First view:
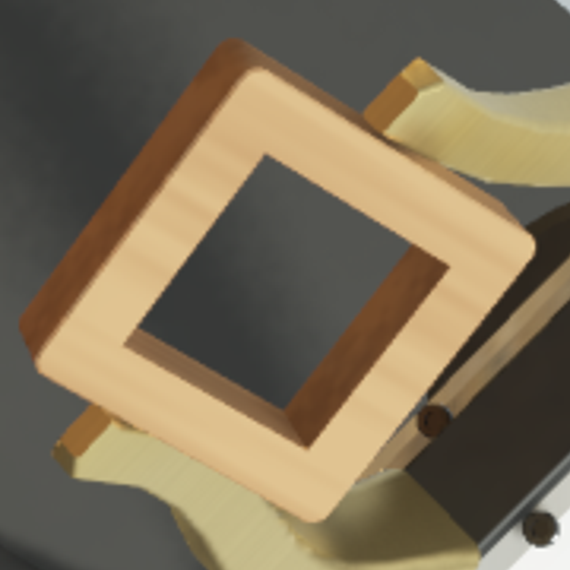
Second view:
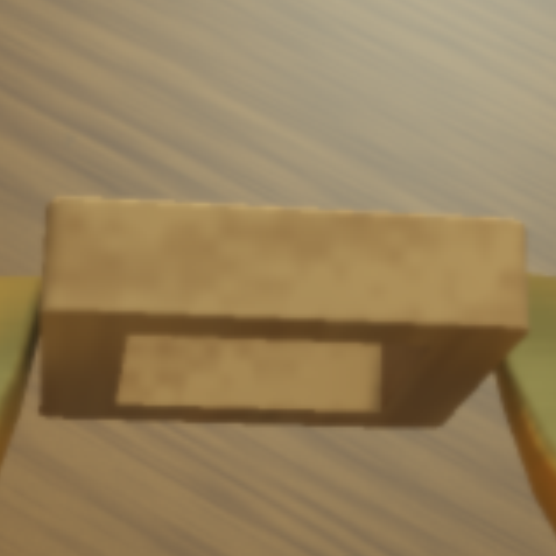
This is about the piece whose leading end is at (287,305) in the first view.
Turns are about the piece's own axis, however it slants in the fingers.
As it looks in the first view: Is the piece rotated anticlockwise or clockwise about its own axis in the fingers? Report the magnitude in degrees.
6° anticlockwise
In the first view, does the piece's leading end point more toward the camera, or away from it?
toward
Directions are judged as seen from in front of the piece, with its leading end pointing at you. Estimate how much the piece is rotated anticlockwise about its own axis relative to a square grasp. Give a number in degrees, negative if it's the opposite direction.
6
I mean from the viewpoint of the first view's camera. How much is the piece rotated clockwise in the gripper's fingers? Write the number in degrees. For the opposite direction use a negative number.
-6
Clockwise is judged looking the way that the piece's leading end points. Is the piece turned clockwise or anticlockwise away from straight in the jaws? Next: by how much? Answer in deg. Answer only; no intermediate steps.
6° clockwise
